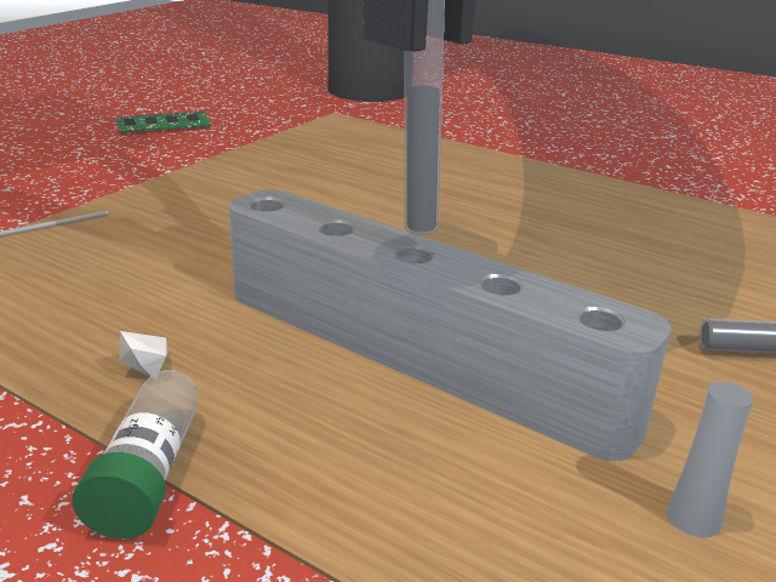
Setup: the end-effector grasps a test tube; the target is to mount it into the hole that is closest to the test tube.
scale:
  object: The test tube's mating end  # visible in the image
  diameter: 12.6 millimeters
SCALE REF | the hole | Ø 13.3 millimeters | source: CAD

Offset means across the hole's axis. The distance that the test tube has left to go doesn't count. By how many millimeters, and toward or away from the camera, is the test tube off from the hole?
3 mm away from the camera.
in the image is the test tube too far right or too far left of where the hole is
too far right
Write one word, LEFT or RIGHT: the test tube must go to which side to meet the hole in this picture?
LEFT
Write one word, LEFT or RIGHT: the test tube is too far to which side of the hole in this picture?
RIGHT
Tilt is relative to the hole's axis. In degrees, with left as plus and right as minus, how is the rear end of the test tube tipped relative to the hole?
+2°
